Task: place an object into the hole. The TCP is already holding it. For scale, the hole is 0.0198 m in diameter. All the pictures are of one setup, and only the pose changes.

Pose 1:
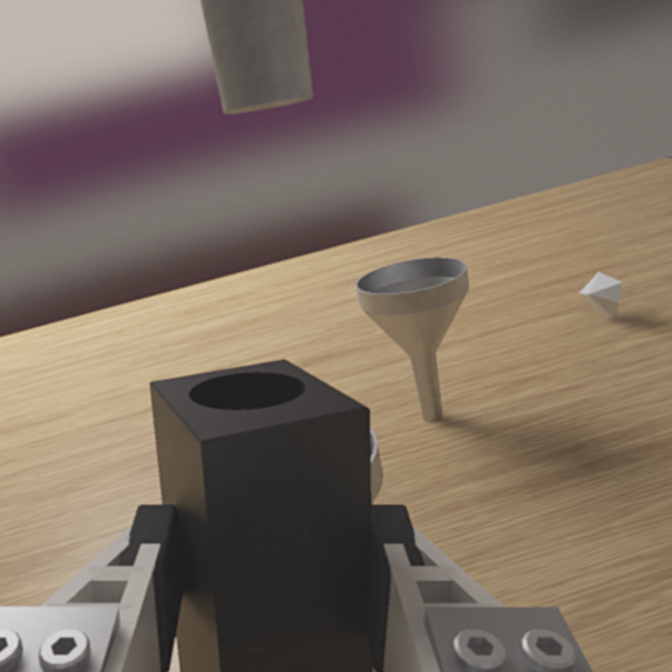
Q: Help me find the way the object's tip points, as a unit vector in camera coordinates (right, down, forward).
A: [0.17, 0.94, 0.29]

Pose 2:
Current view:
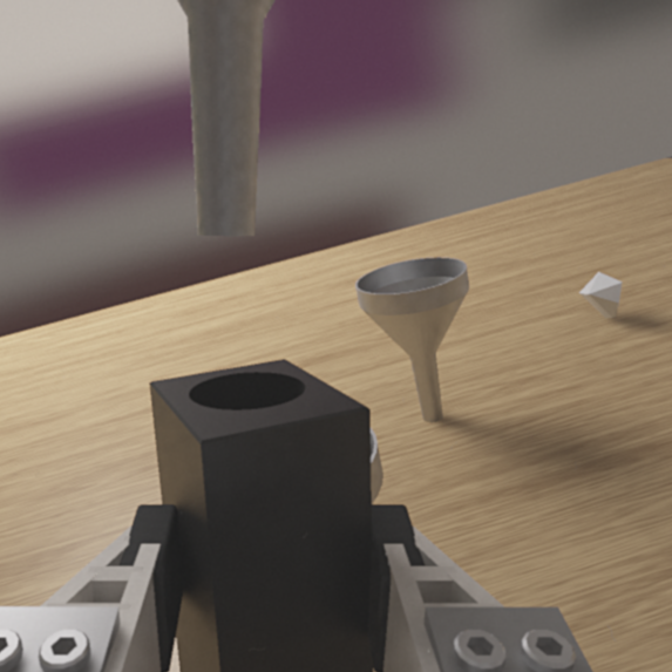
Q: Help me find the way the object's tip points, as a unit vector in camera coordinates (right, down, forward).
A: [-0.01, 0.98, 0.20]

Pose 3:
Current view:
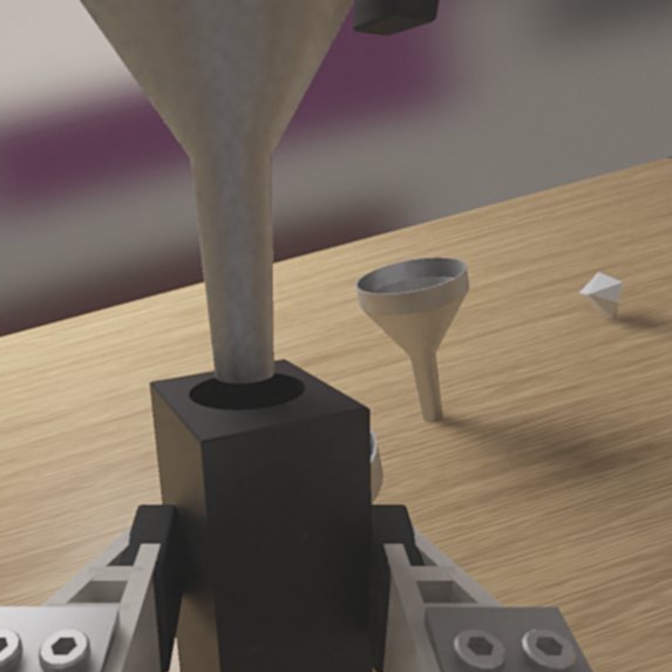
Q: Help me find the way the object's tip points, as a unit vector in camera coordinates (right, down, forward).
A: [0.05, 0.96, 0.27]

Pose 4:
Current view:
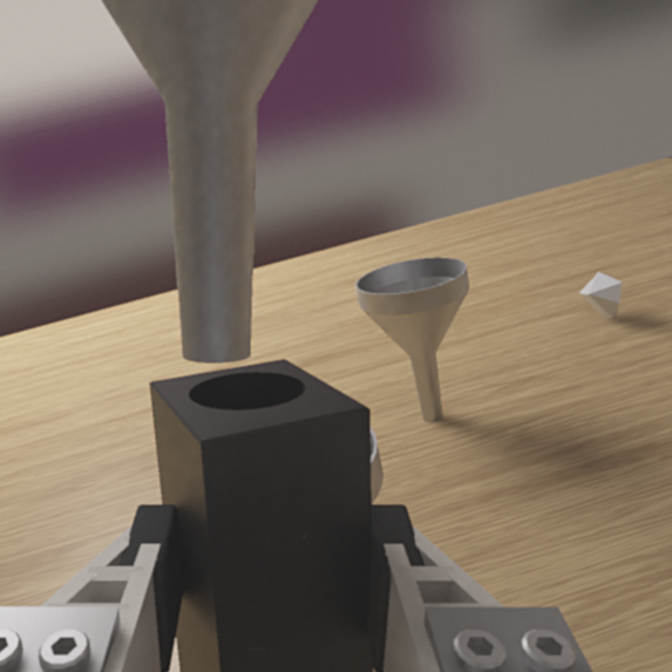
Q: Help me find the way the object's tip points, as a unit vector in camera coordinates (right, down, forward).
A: [0.00, 0.98, 0.21]

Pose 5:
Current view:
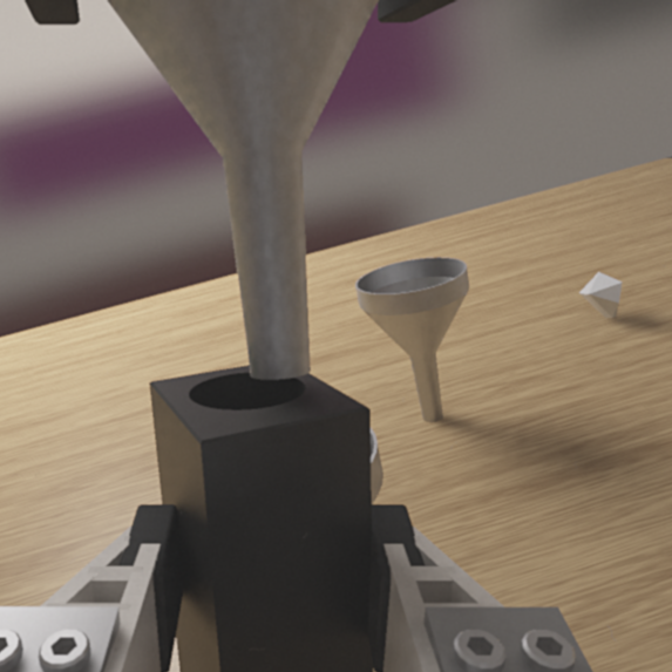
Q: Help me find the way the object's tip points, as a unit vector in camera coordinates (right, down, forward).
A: [0.08, 0.98, 0.16]
